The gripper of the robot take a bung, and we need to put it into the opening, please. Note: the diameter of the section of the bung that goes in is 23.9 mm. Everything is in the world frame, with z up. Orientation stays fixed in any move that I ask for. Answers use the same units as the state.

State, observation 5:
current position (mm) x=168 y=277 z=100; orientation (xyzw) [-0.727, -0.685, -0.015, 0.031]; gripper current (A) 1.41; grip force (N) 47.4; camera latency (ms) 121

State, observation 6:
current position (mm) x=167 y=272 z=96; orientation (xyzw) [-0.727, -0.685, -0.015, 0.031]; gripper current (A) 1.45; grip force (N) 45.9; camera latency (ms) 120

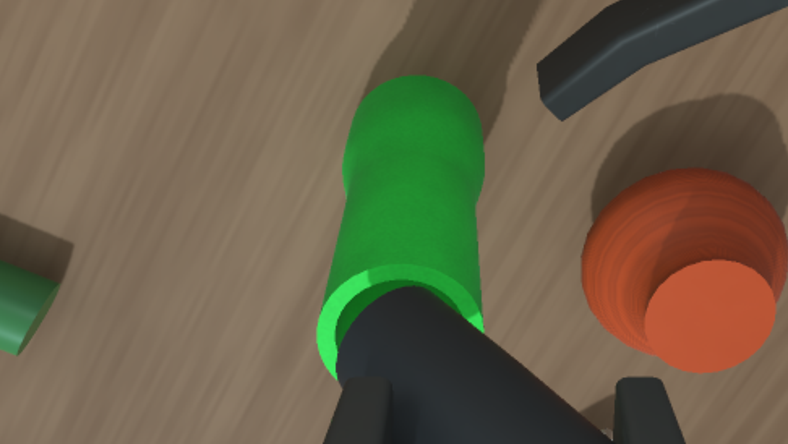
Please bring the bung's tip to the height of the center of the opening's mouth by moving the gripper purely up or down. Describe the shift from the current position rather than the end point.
x=0 y=0 z=-8
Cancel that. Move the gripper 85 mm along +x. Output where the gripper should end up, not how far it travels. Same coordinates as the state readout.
x=252 y=272 z=96
